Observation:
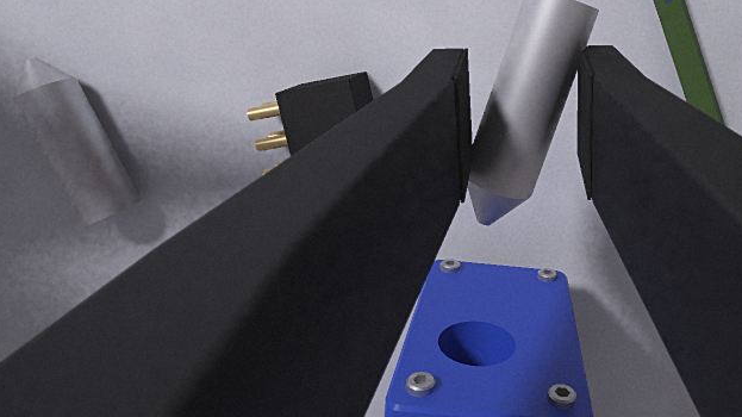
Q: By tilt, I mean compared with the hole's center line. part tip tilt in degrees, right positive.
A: -13
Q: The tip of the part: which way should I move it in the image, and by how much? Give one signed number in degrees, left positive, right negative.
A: -13°
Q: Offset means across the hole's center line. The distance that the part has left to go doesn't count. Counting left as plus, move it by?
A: -1.2 mm
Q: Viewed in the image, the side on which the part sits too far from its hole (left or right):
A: Left
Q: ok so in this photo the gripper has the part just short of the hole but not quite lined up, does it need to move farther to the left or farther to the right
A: farther to the right
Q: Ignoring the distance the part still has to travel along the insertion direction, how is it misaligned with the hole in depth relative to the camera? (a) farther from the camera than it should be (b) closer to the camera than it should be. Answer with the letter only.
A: b
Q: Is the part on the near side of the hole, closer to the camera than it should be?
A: Yes
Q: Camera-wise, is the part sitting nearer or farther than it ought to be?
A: nearer
